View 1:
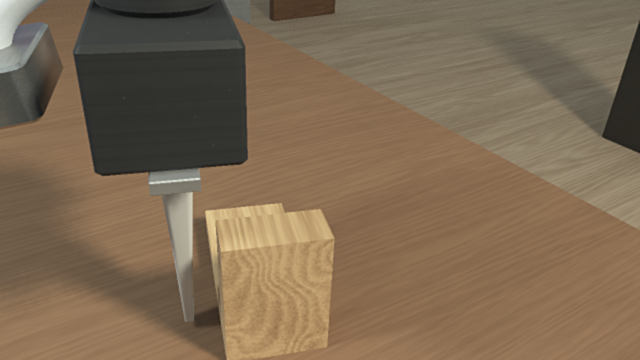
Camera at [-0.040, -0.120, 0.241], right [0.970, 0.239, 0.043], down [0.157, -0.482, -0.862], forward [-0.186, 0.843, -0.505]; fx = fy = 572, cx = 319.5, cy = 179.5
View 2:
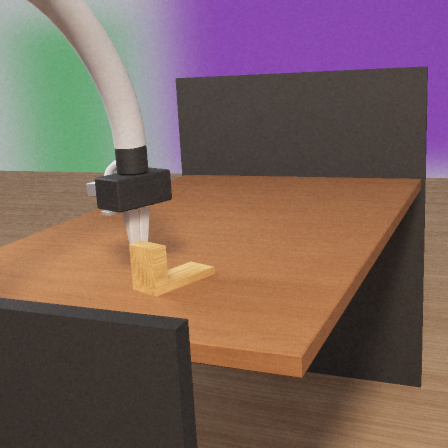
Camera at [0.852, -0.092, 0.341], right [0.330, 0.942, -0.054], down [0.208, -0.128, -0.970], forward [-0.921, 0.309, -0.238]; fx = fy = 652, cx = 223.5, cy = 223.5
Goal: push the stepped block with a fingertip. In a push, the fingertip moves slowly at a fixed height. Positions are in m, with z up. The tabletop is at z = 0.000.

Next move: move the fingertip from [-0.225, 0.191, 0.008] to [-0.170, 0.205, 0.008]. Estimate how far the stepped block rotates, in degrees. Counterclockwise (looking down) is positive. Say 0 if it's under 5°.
-15
